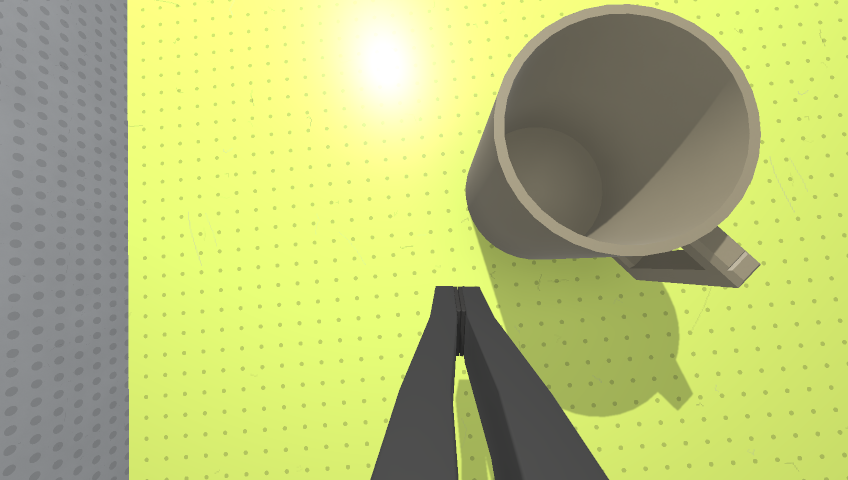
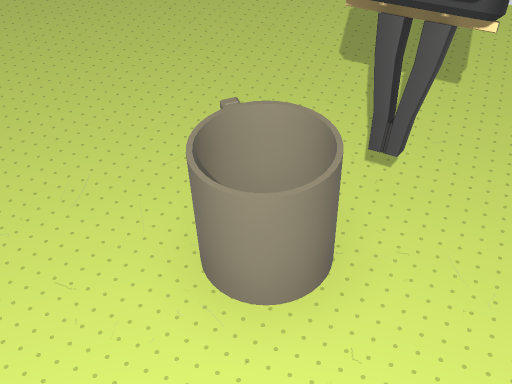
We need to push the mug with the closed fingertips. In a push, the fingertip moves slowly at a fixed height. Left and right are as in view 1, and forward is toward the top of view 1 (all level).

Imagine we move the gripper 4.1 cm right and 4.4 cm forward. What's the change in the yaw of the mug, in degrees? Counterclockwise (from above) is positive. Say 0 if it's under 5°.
0

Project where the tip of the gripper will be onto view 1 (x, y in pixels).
(550, 204)

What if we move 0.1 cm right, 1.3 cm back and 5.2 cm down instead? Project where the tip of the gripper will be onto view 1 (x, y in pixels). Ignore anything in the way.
(452, 316)

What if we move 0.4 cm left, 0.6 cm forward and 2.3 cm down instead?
(445, 287)

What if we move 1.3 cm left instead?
(426, 306)

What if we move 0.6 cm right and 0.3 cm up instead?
(471, 308)

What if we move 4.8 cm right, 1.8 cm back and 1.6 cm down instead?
(556, 341)

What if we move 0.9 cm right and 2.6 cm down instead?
(470, 299)
